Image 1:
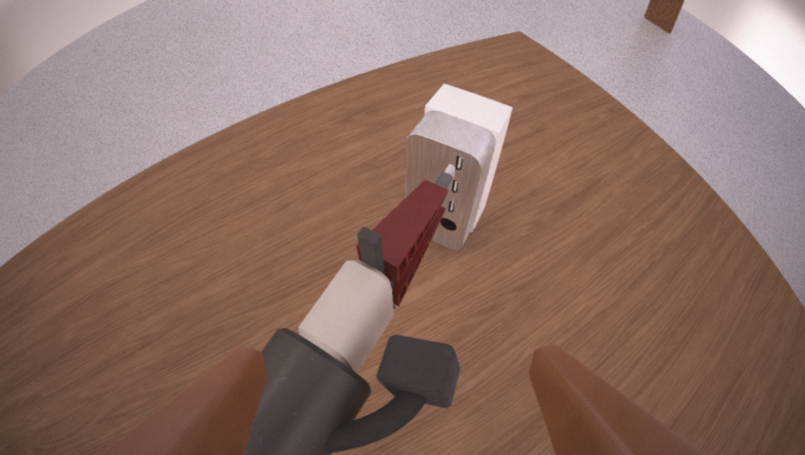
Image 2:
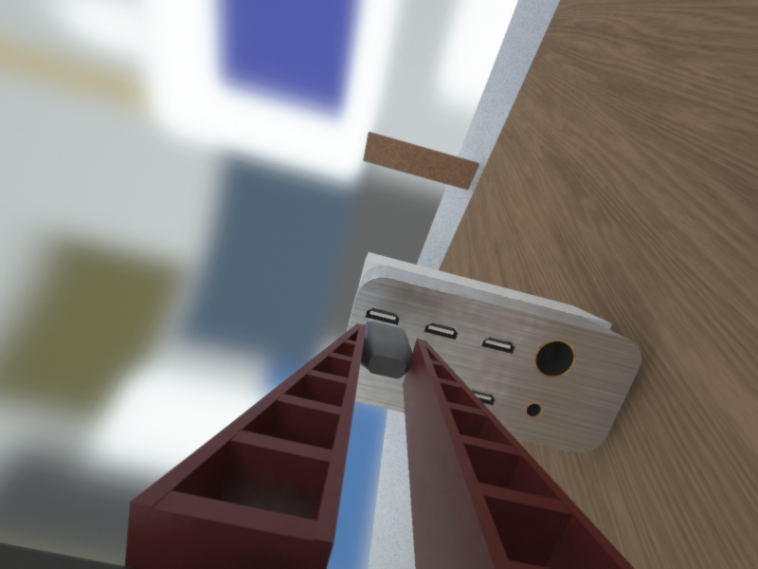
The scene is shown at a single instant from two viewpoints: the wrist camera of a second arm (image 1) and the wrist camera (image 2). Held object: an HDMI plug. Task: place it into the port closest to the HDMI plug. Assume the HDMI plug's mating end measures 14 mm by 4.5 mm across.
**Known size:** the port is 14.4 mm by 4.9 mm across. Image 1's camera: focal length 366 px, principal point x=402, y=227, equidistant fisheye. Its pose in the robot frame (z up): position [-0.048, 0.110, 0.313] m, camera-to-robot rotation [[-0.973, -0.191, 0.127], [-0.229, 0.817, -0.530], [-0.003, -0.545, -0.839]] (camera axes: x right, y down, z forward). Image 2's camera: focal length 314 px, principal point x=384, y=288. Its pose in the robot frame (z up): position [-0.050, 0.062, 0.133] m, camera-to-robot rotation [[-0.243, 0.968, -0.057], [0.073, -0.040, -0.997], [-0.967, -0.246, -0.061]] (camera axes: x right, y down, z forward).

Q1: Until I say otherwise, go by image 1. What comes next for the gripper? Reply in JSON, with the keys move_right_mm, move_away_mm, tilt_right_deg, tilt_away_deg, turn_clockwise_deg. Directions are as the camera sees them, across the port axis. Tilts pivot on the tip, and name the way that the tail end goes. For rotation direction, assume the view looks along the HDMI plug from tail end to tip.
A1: {"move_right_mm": 1.5, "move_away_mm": -0.5, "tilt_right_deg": -1, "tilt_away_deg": -3, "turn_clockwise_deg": 0}
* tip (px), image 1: x=451, y=171
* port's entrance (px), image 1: x=459, y=163
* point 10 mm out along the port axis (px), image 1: x=453, y=172
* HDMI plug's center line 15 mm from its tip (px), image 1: x=442, y=186
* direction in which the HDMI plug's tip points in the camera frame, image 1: [0.48, -0.76, 0.44]
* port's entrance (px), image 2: x=382, y=316
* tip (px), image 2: x=382, y=326
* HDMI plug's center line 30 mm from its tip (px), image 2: x=386, y=361
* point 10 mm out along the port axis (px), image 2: x=382, y=323
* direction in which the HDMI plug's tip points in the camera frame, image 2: [-0.05, -0.23, 0.97]
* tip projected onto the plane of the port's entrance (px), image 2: x=382, y=319
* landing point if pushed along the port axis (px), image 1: x=456, y=162
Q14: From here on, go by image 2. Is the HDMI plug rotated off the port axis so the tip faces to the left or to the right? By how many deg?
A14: left, 3 degrees
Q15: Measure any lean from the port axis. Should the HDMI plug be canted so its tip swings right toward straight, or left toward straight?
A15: Right
